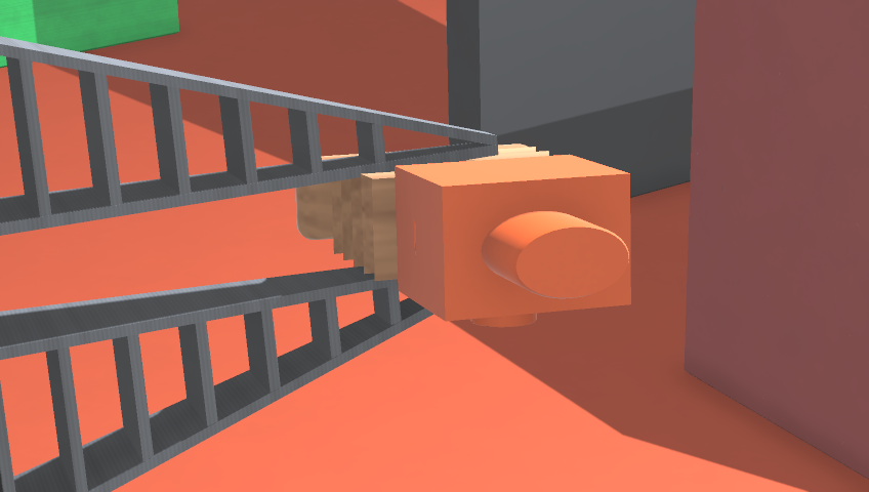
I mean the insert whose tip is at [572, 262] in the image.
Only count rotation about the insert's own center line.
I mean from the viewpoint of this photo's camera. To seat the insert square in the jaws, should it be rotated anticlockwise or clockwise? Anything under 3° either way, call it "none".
anticlockwise
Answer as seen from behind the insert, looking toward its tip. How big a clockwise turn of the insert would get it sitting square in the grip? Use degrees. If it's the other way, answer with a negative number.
4
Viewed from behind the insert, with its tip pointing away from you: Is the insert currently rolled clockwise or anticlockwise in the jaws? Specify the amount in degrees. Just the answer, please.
4° anticlockwise
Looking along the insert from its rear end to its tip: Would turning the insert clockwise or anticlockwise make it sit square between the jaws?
clockwise
